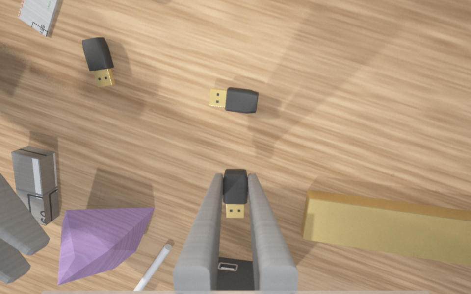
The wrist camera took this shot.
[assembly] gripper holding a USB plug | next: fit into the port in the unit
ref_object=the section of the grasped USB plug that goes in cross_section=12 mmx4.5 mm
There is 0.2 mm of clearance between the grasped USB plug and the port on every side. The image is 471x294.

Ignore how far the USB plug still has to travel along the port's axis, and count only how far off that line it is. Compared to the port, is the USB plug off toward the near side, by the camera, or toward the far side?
Toward the near side, 1.7 mm.
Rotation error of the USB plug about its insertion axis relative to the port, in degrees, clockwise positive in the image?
-10
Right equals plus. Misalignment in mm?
5.0 mm
